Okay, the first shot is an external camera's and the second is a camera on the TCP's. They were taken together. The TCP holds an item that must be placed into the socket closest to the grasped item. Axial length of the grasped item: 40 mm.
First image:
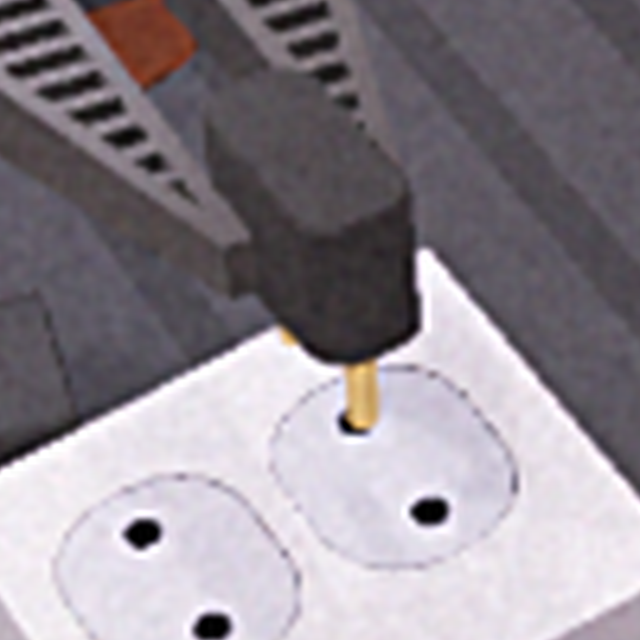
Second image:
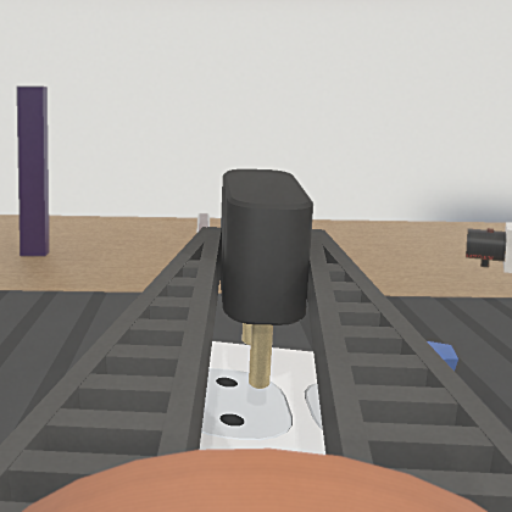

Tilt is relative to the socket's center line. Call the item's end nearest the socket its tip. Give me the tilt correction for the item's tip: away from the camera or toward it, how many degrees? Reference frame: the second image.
Toward the camera, 6°
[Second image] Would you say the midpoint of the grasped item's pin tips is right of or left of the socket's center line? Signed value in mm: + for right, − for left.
+4.6
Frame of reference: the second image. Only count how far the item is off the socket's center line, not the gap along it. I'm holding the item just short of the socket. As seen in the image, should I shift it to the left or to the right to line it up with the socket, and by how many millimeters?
To the left, 4.6 mm
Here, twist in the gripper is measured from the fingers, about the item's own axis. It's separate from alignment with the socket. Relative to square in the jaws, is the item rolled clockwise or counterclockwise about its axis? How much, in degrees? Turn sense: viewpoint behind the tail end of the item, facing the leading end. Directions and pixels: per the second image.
counterclockwise, 6 degrees
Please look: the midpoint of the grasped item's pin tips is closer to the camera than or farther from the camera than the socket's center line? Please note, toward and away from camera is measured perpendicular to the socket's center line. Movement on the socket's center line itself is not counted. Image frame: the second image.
closer
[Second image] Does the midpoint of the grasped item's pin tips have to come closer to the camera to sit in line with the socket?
no
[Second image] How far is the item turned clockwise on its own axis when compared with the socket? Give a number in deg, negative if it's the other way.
0
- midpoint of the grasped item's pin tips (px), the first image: (330, 379)
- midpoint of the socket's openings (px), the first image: (393, 465)
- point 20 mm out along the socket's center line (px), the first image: (377, 368)
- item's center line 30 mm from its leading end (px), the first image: (310, 206)
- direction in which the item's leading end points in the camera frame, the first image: [0.11, 0.73, 0.67]
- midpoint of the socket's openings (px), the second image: (229, 399)
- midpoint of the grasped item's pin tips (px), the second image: (254, 362)
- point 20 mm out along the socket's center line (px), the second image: (240, 317)
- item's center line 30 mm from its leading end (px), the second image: (261, 231)
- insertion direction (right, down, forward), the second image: [-0.12, 0.99, 0.12]
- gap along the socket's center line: 12.9 mm
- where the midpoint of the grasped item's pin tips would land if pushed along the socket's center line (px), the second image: (247, 417)
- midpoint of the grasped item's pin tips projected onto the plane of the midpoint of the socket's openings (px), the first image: (341, 441)
